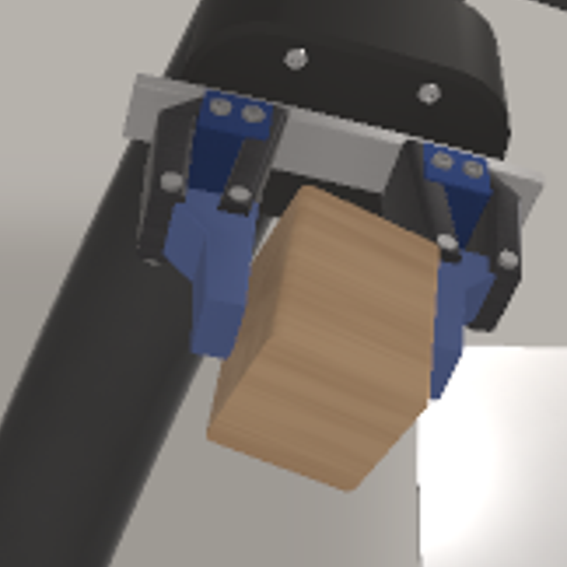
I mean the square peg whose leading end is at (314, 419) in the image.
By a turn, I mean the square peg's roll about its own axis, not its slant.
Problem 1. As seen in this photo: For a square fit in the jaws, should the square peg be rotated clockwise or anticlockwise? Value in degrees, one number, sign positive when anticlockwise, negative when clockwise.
+11

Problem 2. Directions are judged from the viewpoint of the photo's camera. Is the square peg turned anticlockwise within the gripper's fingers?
no
